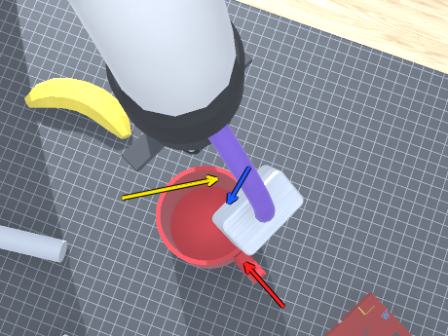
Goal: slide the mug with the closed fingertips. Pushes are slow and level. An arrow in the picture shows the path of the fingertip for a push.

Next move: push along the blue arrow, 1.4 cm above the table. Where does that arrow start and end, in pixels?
From (248, 168) to (228, 202)

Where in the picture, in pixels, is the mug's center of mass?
(212, 226)

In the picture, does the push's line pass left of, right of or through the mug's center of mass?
Through it

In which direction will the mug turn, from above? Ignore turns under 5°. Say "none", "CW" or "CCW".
none
